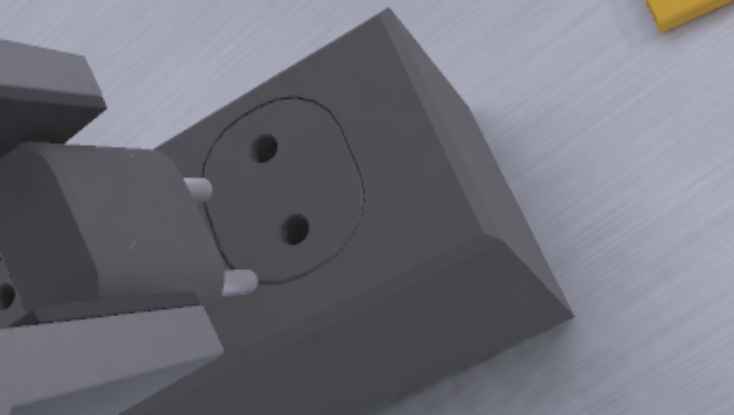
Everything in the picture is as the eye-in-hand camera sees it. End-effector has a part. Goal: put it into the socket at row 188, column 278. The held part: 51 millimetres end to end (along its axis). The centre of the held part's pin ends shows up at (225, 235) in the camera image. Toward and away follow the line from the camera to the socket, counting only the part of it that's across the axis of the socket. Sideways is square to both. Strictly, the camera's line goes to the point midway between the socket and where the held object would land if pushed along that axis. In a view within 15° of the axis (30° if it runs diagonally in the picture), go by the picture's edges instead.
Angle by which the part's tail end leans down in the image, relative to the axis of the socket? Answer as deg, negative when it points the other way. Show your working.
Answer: Tip at (225, 235)
50 mm back along its center line: (45, 241)
If it were straight, that would be at (65, 127)
The difference has a component of 102.6 px down in the image
At about 6.71 px/mm, that's 102.6 / 6.71 = 15.3 mm
Its tail end leans asin(15.3 / 50) = 18° that way, so its tip points up in the image
Final answer: +18

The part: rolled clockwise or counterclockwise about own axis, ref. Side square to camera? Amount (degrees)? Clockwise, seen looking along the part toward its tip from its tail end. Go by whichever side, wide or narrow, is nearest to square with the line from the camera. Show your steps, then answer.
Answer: Across its tip, its midline runs from (198, 180) to (253, 291)
Square to the camera, that would run from (223, 171) to (227, 298)
So it's rolled about 28° counterclockwise
Final answer: Counterclockwise, 28°

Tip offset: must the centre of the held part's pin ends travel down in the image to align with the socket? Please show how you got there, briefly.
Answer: Tip at (225, 235), socket at (278, 188)
Gap along the axis ≈ 11.0 mm
Pushed straight in, it lands at (253, 253)
Its miss has a component of 67.2 px down in the image
Scale that way ≈ 5.35 px/mm
Offset = 67.2 / 5.35 = 12.6 mm
Final answer: No

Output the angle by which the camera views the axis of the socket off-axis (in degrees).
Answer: 34°

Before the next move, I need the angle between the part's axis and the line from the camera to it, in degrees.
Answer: 32°
